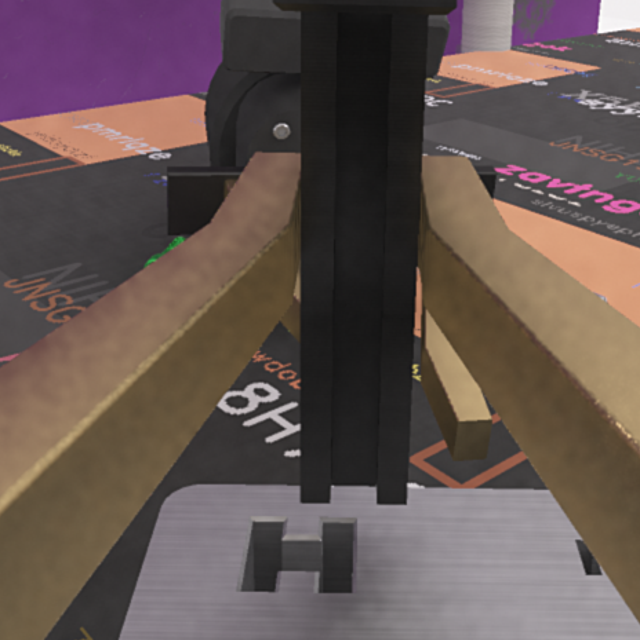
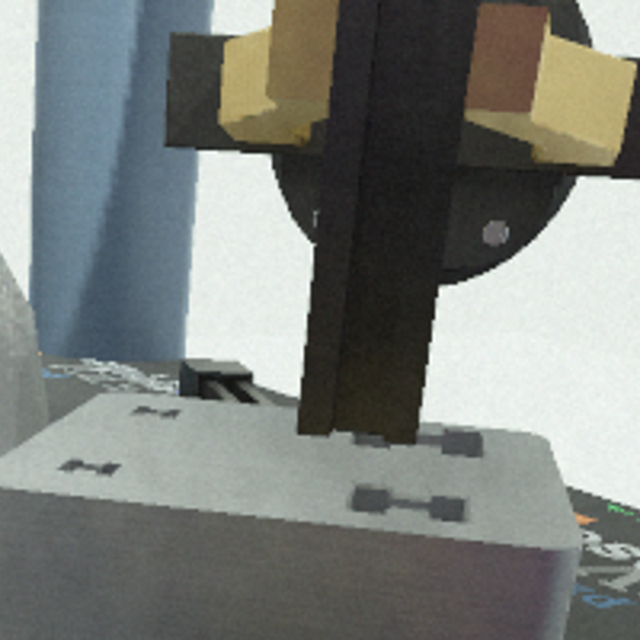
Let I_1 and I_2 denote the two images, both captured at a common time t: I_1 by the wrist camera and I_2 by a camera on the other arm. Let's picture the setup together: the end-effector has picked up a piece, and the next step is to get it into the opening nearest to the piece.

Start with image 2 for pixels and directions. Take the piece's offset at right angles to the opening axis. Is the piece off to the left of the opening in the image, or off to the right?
It's off to the left.

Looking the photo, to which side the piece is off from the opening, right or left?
Left

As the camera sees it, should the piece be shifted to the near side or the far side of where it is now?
the far side

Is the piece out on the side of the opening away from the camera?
No

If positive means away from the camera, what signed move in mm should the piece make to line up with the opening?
+4.9 mm
